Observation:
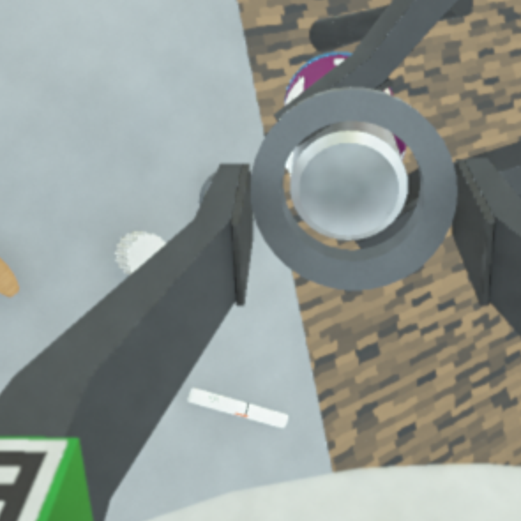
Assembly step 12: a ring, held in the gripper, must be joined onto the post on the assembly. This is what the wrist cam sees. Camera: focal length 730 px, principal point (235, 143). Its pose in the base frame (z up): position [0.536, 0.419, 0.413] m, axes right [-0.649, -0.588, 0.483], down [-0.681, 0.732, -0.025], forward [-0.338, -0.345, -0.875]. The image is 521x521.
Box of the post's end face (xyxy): [299, 143, 398, 235]
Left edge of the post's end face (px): (299, 195)
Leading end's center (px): (351, 184)
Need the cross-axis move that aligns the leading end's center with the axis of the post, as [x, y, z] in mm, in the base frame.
[-3.7, 2.8, -1.3]
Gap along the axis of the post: 9.0 mm
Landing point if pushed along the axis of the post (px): (349, 169)
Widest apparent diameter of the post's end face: 100 px
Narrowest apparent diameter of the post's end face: 92 px
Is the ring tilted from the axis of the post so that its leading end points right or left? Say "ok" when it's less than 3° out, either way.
ok
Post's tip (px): (348, 190)
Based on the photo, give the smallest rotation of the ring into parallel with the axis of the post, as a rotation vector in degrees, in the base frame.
[-4, -6, 6]
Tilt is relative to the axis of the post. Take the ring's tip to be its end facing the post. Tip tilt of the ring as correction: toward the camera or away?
As correction, the tip should be tilted 9° toward the camera.
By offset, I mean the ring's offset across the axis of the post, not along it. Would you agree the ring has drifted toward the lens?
Yes
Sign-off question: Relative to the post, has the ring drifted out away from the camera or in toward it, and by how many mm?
In toward the camera, 4.7 mm
